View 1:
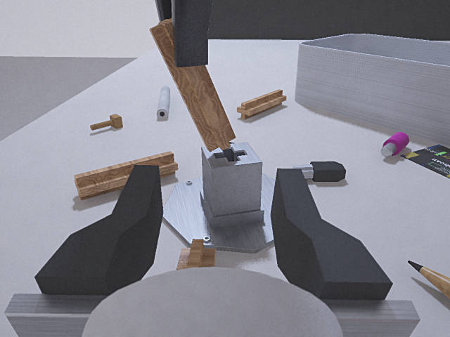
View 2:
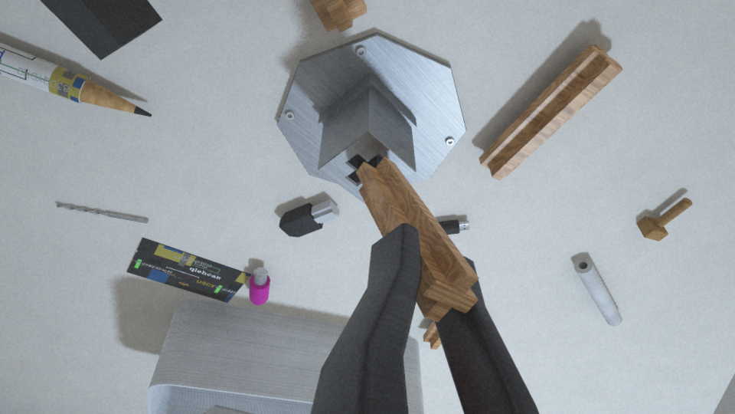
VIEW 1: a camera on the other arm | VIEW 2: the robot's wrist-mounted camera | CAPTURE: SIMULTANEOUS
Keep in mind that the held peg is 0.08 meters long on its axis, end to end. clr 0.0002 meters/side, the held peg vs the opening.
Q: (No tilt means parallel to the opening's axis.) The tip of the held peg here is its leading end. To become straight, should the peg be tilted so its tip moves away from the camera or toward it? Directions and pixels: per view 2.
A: It should be tilted so its tip moves toward the camera.
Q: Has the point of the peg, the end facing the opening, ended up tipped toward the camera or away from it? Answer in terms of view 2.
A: Away from it
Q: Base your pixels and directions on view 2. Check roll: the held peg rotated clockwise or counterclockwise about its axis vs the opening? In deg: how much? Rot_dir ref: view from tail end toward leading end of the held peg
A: Counterclockwise, 7°
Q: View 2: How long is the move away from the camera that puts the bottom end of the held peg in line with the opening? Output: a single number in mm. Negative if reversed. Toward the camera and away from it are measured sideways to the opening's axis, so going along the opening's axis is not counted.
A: 4.3
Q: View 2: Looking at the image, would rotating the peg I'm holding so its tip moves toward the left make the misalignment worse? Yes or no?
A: Yes
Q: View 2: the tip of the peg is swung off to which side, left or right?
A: left
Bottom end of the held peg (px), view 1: (221, 143)
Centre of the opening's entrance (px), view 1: (230, 154)
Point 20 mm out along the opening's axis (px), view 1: (230, 125)
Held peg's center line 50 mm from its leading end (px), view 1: (189, 72)
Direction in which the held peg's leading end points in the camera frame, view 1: [0.37, 0.78, 0.50]
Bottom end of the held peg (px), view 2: (376, 176)
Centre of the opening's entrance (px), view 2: (367, 170)
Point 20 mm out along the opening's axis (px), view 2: (366, 201)
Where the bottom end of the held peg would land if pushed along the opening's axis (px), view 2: (375, 164)
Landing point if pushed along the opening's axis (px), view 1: (221, 155)
